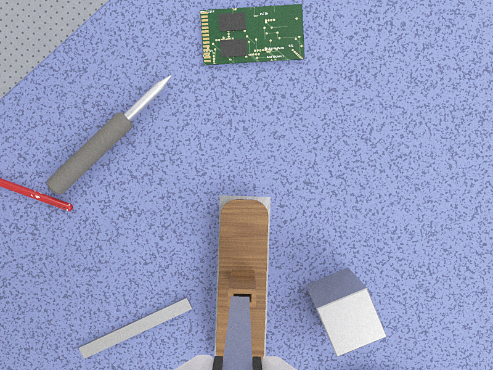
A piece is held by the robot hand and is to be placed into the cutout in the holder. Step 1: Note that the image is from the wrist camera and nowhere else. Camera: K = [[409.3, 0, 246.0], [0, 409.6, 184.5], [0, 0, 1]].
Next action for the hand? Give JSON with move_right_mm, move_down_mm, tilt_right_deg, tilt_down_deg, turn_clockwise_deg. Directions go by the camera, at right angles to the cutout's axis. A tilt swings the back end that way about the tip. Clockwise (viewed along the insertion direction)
{"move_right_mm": 0.7, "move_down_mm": 3.1, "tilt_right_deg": 0, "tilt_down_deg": 0, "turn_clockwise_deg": 1}
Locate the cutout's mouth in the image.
(242, 298)
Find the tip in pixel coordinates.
(240, 300)
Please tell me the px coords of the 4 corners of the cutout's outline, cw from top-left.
(233, 293), (251, 294), (250, 302), (233, 301)
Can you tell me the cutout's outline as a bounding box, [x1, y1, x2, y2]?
[233, 293, 251, 302]
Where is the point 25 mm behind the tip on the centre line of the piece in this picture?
(239, 321)
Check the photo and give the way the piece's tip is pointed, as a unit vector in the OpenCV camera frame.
[0.00, 0.01, 1.00]
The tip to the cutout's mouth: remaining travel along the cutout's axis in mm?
Unclear from nearly end-on: roughly 10 to 30 mm. A look from the side would settle it.
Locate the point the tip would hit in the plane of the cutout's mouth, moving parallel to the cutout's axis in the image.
(240, 290)
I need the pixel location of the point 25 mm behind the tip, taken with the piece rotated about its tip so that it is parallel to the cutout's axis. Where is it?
(239, 320)
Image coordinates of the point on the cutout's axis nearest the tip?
(241, 308)
